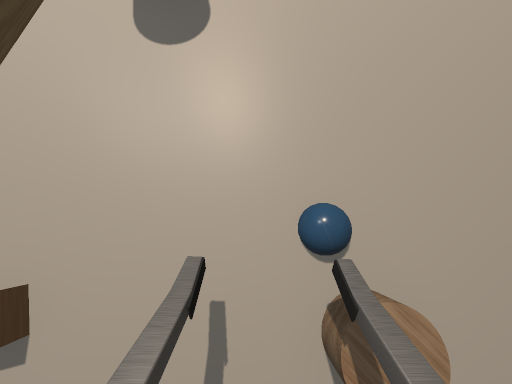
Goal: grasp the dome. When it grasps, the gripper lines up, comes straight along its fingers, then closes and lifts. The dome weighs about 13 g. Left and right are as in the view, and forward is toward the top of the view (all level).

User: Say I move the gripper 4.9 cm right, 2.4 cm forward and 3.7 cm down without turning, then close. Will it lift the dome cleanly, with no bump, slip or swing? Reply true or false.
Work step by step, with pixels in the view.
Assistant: Open fingertips: (277, 225) and (373, 227)
Their height above the table: 0.7 cm
Way in: clear.
The fingers overlap it by 1.7 cm from their tips.
Width at the pads: 4.1 cm
Once gripped, the pads press on it about 15° from head-on.
Weight: about 13 g
Center of mass: (326, 228)
The pads can hold that.
Answer: true

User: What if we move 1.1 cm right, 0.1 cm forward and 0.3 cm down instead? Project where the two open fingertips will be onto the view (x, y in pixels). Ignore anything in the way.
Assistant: (223, 260) and (348, 262)

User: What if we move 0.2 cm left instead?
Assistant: (202, 262) and (329, 264)

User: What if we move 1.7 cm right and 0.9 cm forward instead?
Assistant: (234, 246) and (359, 249)

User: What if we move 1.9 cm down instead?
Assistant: (211, 259) and (323, 261)

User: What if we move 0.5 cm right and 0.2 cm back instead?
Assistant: (212, 265) and (340, 267)

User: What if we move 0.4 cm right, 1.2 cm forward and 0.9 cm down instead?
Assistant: (214, 241) and (332, 243)
